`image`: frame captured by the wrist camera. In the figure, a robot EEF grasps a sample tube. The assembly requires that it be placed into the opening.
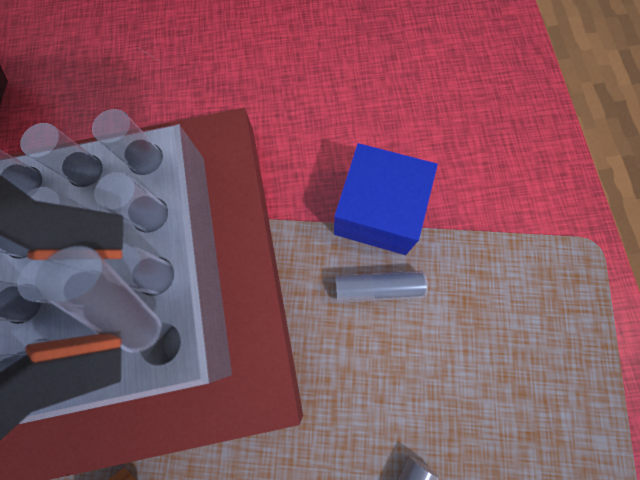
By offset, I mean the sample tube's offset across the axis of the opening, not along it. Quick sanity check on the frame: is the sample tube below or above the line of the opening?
Above

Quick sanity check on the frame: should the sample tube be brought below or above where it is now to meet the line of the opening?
Below

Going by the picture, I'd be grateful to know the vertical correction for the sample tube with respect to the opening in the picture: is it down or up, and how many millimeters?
Down, 4 mm

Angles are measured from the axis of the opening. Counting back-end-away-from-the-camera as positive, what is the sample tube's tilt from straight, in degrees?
-5 degrees

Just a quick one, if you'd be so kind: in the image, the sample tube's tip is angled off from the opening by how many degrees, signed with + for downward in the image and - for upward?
+16°

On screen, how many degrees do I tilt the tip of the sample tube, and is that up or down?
16°, up
